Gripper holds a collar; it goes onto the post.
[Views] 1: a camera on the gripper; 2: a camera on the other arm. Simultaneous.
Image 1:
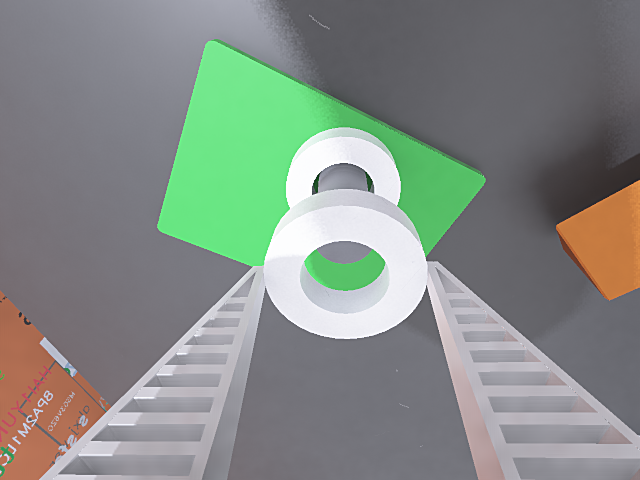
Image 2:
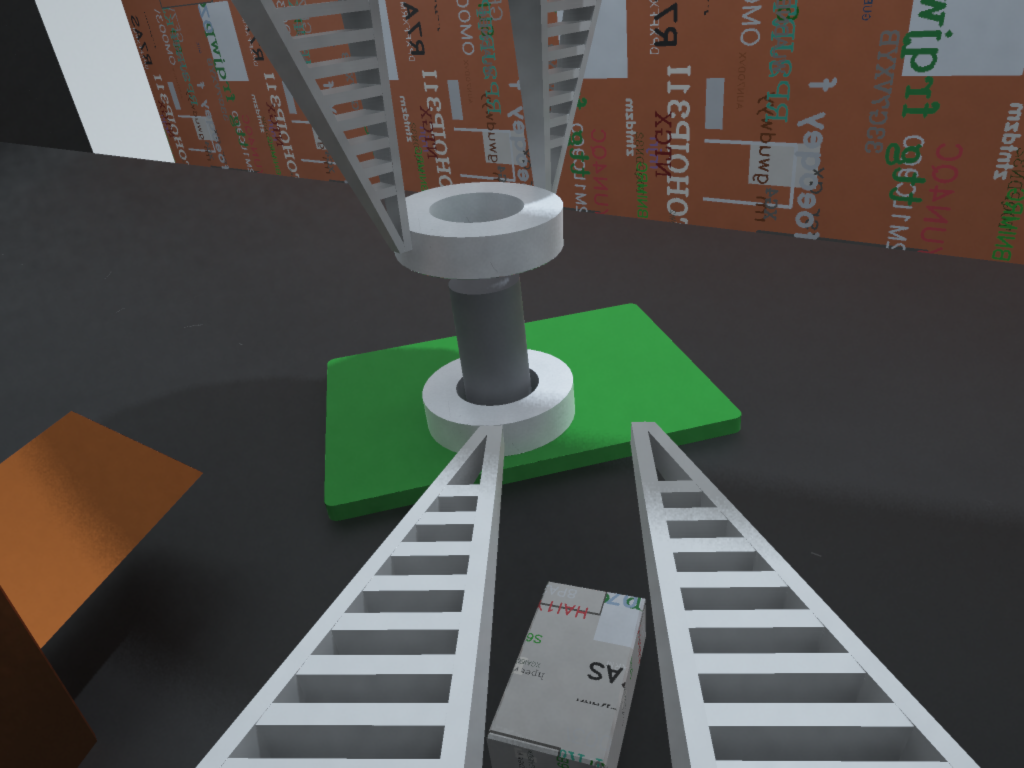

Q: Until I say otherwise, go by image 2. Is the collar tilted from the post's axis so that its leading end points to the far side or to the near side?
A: Far side
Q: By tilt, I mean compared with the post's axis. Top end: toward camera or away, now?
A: toward
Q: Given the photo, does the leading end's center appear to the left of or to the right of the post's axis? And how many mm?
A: 0.0 mm
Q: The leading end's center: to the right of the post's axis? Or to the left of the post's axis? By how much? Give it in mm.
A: 0.0 mm
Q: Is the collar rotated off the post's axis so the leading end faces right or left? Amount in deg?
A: Left, 3.2°
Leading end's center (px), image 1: (344, 258)
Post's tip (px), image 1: (344, 239)
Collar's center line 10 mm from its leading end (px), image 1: (344, 273)
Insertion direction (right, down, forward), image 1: [0.04, -0.56, 0.83]
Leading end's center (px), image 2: (479, 246)
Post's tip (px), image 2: (483, 280)
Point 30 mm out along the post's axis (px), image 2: (472, 191)
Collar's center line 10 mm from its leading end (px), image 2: (477, 216)
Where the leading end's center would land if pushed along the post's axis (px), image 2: (483, 279)
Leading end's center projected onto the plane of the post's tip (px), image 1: (344, 239)
